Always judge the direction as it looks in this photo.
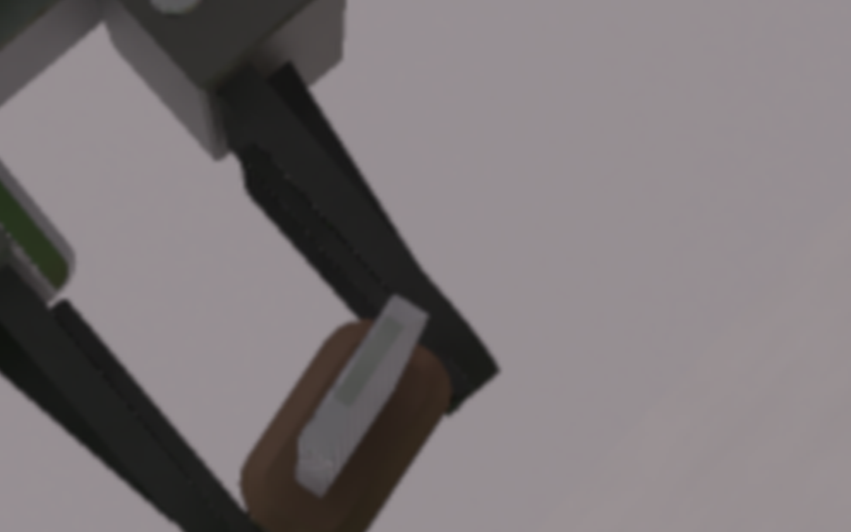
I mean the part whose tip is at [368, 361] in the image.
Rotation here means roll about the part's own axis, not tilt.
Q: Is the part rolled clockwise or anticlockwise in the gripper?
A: Anticlockwise

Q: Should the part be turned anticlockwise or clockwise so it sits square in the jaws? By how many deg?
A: Clockwise, 16°

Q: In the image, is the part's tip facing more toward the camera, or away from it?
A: Toward
